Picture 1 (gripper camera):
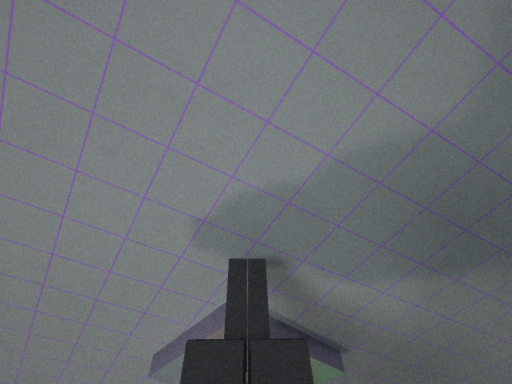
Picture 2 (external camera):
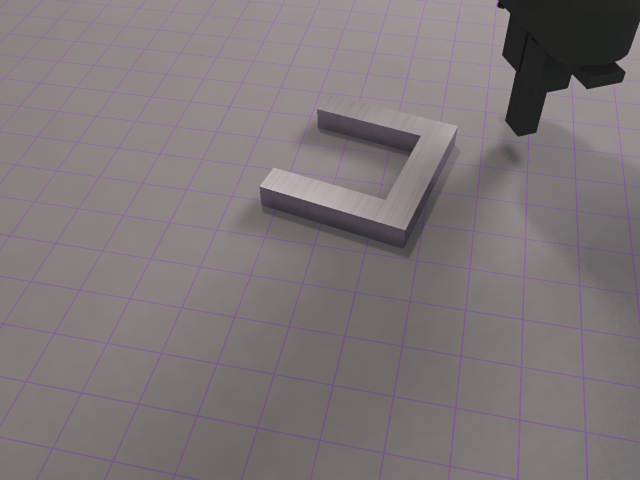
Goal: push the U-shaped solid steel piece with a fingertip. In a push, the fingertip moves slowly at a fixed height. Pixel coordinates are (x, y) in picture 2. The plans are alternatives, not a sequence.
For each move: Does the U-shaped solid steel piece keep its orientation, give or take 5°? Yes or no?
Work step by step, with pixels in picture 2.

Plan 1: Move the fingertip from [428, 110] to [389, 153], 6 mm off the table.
Center of mass: [376, 168]
Looking along the push, its line passes 1 mm right of the center of mass.
That leaves almost no lever to turn it.
Answer: Yes

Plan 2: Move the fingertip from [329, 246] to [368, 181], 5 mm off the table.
Center of mass: [376, 168]
Looking along the push, its line passes 1 mm left of the center of mass.
That leaves almost no lever to turn it.
Answer: Yes

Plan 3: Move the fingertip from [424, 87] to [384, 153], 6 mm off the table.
Center of mass: [376, 168]
Looking along the push, its line passes 1 mm right of the center of mass.
That leaves almost no lever to turn it.
Answer: Yes

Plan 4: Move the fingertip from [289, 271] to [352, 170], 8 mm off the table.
Center of mass: [376, 168]
Looking along the push, its line passes 10 mm left of the center of mass.
Pushing on the left turns it clockwise.
Answer: No

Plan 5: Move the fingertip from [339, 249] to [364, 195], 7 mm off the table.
Center of mass: [376, 168]
Looking along the push, its line passes 1 mm right of the center of mass.
That leaves almost no lever to turn it.
Answer: Yes

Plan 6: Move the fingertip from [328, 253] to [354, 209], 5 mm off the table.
Center of mass: [376, 168]
Looking along the push, its line passes 1 mm right of the center of mass.
That leaves almost no lever to turn it.
Answer: Yes
